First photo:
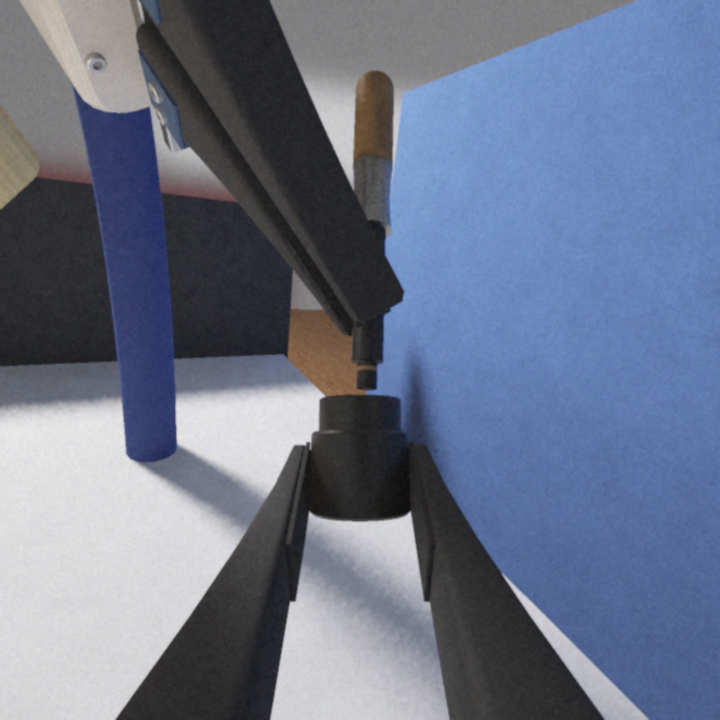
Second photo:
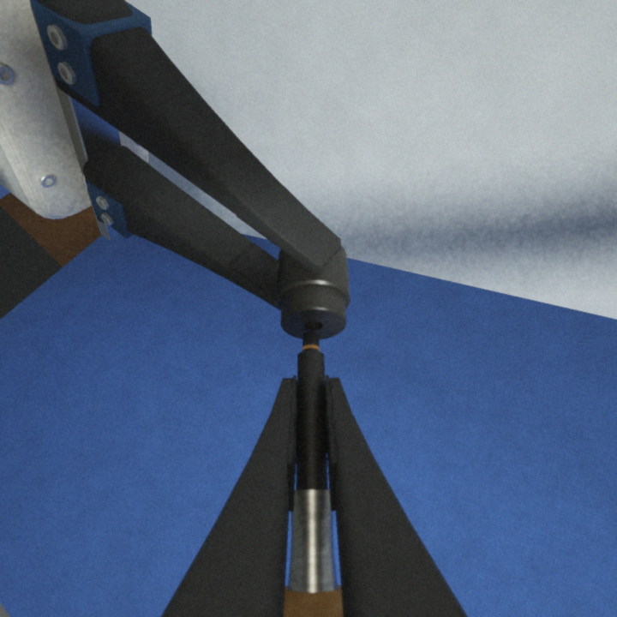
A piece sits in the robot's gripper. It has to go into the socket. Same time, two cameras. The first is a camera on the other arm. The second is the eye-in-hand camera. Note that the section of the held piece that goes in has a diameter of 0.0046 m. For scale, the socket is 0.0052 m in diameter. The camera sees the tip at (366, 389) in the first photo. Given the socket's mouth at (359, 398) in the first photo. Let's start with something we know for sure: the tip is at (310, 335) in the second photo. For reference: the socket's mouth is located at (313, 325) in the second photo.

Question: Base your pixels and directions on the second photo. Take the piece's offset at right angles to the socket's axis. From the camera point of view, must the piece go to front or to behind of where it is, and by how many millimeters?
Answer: To front, 1 mm
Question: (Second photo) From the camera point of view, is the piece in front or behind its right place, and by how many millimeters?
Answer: Behind, 1 mm
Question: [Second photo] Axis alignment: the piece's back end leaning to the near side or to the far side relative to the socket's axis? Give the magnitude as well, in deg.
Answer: Far side, 2°
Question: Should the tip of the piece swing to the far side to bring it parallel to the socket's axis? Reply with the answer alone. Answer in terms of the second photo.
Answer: Yes
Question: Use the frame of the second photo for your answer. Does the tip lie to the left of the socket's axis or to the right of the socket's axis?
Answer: Left
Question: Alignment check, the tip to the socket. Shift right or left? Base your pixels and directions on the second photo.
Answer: Right
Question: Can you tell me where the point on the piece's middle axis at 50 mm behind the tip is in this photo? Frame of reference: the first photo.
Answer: (372, 186)
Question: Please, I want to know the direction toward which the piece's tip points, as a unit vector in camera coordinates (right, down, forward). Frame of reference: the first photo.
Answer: [-0.03, 0.98, -0.20]
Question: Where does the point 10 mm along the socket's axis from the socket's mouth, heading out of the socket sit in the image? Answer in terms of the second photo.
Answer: (314, 359)
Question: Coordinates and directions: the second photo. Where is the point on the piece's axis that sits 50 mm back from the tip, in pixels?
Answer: (312, 556)
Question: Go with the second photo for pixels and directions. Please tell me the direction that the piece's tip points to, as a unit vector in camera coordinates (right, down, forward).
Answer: [0.00, -0.87, 0.50]
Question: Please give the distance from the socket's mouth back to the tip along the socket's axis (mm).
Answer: 2 mm
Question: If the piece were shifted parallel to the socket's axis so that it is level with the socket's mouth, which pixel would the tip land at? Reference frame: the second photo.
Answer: (310, 328)
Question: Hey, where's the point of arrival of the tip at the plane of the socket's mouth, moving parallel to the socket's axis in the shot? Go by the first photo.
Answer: (366, 398)
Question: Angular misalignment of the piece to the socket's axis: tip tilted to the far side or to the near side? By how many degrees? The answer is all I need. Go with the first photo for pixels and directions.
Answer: 0°
